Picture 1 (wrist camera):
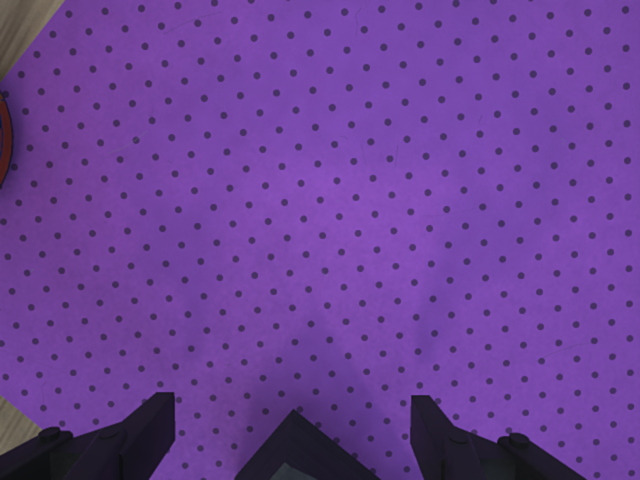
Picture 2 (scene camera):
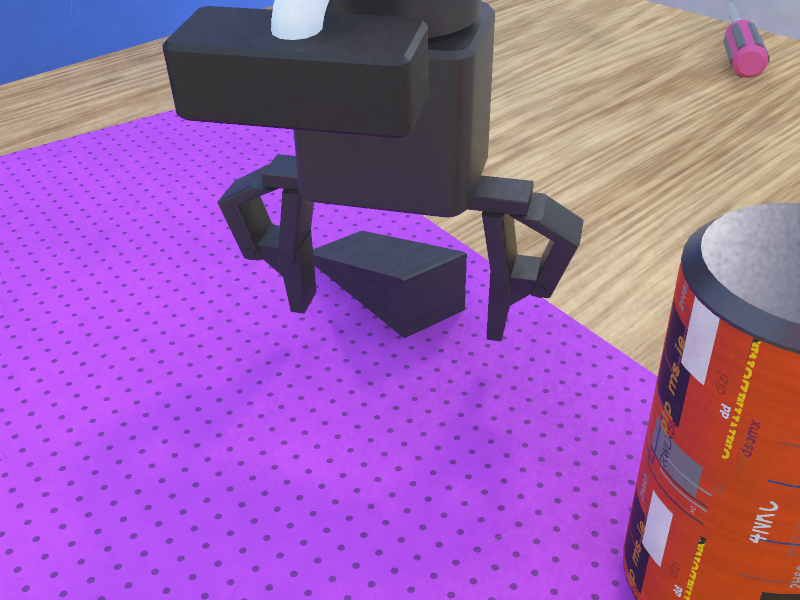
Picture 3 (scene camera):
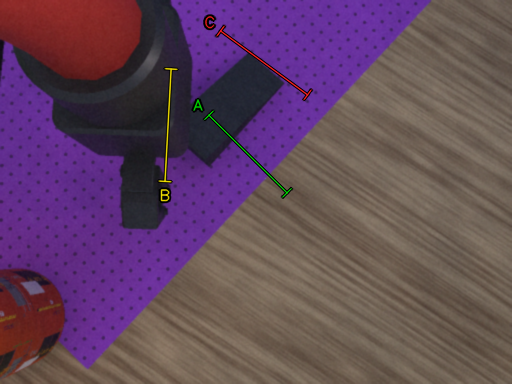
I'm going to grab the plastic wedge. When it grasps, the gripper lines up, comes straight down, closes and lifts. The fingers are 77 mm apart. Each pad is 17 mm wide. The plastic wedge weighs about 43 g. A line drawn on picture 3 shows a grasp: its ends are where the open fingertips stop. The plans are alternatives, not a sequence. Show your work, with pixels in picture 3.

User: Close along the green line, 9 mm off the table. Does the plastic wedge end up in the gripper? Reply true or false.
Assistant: Open fingertips: (208, 115) and (287, 192)
Way in: a finger hits the plastic wedge at (197, 117).
Answer: false

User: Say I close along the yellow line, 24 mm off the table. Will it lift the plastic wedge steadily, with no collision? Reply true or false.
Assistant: Open fingertips: (165, 181) and (171, 69)
Way in: clear.
The fingers overlap it by 7 mm from their tips.
They meet a corner or a slope.
That's too steep for friction to hold.
Answer: false
